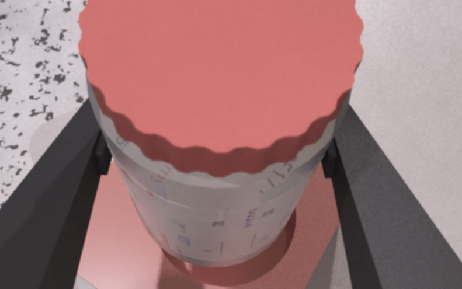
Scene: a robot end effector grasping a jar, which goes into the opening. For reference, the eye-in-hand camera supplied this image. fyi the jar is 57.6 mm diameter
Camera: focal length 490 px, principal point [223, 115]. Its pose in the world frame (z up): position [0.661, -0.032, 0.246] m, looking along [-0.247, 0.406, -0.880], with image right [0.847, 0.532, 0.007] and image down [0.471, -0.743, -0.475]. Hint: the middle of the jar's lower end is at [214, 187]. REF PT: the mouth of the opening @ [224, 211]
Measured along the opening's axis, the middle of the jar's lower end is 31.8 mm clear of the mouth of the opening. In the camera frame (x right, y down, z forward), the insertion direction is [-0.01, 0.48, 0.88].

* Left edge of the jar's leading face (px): [141, 187]
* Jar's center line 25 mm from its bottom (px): [215, 162]
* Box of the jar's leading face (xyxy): [141, 122, 286, 261]

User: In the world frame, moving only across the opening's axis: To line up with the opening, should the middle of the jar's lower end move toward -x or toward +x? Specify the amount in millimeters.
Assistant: 3 mm +x

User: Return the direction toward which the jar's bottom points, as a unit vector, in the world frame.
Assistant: [-0.03, 0.00, -1.00]

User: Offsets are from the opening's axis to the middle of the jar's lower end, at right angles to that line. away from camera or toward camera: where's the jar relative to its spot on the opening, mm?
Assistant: toward camera, 1 mm

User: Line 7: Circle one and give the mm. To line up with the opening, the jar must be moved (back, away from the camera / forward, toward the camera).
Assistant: Back, away from the camera, 1 mm

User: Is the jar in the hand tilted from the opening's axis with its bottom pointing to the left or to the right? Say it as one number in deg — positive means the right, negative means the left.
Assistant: -1

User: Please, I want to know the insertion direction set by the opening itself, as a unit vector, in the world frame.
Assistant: [0.00, 0.00, -1.00]
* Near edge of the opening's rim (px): [224, 286]
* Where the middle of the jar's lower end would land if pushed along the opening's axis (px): [215, 213]

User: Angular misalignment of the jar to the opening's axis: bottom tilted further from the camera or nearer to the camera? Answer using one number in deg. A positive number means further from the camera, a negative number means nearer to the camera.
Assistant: 1
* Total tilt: 2°
